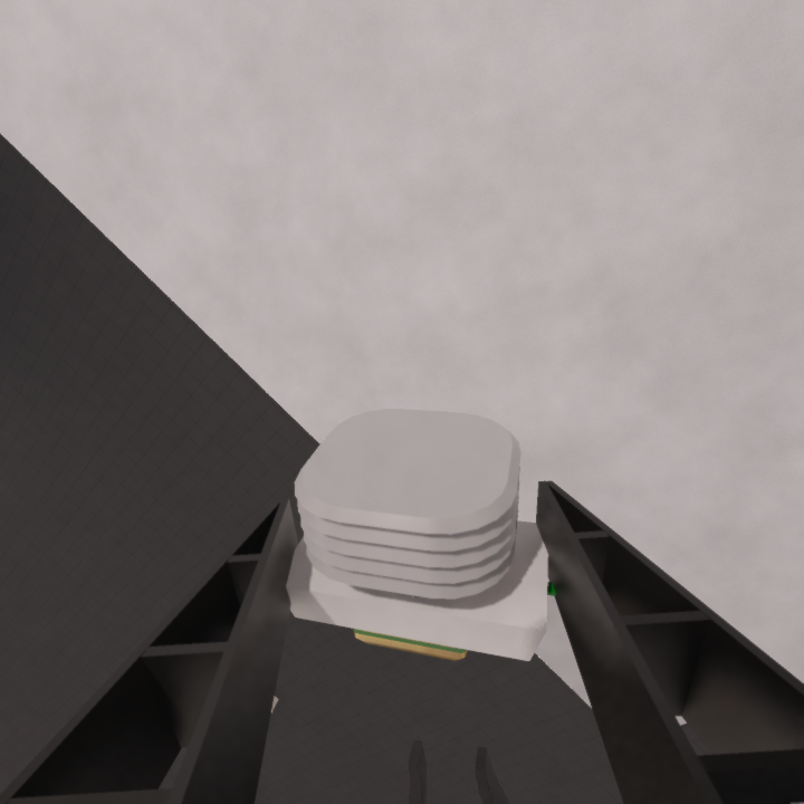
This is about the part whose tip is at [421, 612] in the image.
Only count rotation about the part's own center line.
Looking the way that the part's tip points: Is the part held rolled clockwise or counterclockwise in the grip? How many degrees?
clockwise, 16°

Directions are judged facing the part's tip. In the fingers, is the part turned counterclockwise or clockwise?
counterclockwise
